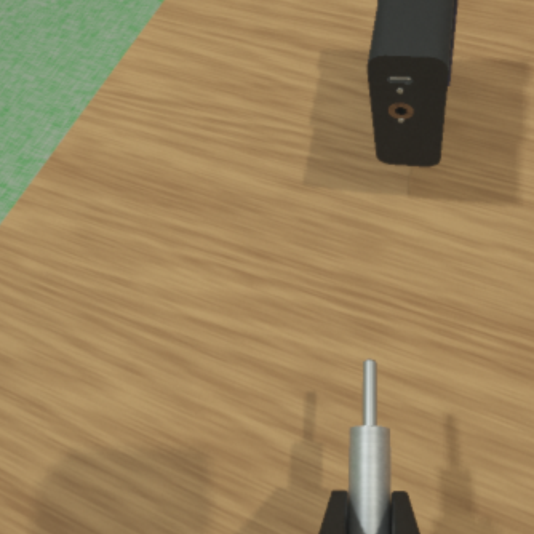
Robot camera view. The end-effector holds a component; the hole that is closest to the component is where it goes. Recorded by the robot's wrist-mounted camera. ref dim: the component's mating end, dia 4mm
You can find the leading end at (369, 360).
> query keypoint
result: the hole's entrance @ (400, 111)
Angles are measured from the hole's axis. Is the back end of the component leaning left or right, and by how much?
Right, 7°
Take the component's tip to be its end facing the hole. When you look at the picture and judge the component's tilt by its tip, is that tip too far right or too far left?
The tip is too far left.
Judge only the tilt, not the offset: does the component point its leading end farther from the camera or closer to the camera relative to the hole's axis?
Farther
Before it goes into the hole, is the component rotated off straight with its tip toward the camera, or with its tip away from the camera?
It's rotated with its tip away from the camera.
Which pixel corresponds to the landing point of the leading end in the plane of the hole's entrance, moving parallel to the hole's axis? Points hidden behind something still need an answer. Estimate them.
(400, 110)
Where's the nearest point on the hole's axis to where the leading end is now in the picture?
(369, 360)
